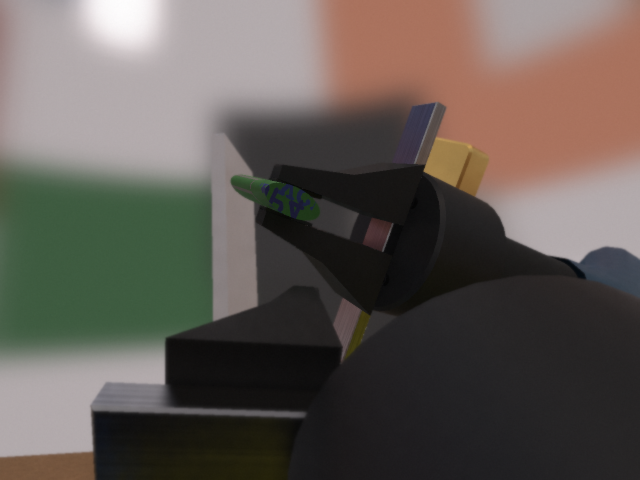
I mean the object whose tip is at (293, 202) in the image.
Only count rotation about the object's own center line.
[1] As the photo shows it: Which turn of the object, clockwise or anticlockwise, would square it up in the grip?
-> anticlockwise

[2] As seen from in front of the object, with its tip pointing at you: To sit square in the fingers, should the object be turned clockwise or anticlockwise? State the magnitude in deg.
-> 6 deg anticlockwise

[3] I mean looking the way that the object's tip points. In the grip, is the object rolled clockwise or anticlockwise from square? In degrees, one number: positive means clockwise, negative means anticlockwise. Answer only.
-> -6

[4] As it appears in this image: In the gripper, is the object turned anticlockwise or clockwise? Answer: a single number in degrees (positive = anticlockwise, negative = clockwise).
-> -6
